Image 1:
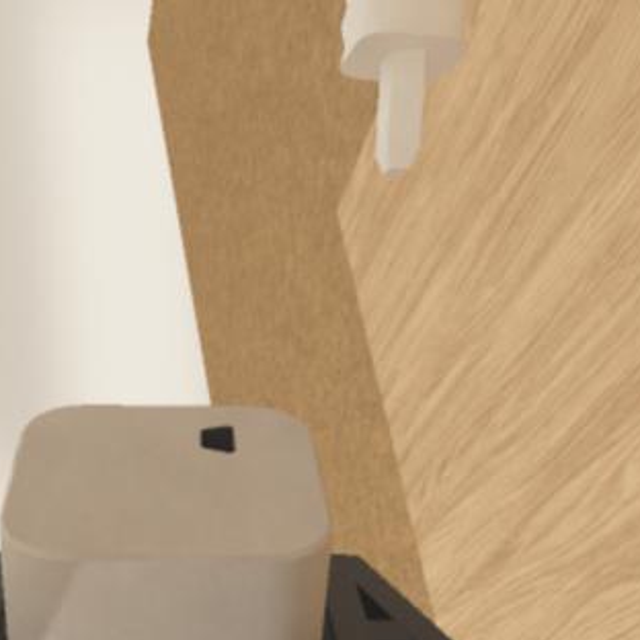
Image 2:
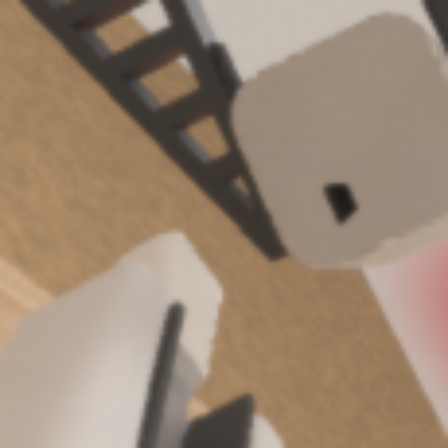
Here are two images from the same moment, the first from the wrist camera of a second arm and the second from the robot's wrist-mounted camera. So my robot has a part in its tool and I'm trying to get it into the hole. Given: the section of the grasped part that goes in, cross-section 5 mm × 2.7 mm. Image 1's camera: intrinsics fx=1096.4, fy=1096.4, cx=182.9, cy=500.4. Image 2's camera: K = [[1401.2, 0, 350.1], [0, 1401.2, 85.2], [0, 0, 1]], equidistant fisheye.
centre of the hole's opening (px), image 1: (217, 438)
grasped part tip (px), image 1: (395, 172)
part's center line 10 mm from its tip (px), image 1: (402, 50)
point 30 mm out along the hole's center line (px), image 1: (229, 108)
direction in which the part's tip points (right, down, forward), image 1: [-0.05, 1.00, 0.02]
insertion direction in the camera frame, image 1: [-0.02, 0.85, 0.52]
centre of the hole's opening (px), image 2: (341, 201)
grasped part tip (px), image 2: (179, 240)
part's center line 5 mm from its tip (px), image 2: (173, 262)
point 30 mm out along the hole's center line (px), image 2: (280, 191)
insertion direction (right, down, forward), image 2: [0.21, 0.11, 0.97]
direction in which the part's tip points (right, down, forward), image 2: [0.01, -0.37, 0.93]
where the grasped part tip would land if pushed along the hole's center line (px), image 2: (243, 242)
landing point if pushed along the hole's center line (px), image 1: (363, 443)

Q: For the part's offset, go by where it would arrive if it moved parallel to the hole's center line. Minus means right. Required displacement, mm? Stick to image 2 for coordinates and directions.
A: -12.8 mm

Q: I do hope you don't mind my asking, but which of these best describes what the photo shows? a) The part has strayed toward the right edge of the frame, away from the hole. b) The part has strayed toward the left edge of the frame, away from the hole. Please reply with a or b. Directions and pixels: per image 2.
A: b

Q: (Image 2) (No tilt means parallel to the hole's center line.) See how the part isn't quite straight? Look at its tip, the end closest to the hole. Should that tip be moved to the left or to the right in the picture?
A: Right

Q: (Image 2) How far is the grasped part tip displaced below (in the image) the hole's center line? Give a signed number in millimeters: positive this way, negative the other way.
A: 5.2

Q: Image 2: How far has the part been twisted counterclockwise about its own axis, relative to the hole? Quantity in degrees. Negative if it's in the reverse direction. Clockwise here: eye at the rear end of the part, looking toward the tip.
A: 5.6

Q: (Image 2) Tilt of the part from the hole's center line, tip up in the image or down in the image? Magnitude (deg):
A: up, 28.5 degrees

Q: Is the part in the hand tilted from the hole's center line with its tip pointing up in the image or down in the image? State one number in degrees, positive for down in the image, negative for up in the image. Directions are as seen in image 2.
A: -28.5
